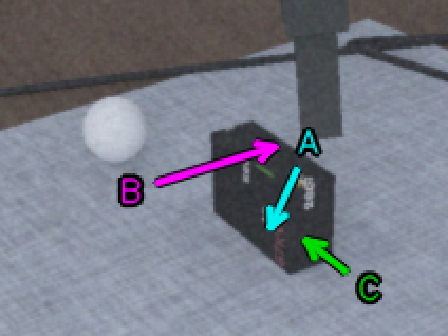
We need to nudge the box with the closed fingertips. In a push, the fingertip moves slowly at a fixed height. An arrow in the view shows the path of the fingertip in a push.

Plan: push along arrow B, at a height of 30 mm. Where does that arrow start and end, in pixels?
From (158, 182) to (275, 146)

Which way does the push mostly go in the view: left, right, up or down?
right

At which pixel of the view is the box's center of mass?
(270, 195)

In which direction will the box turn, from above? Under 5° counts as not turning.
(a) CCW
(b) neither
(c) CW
c
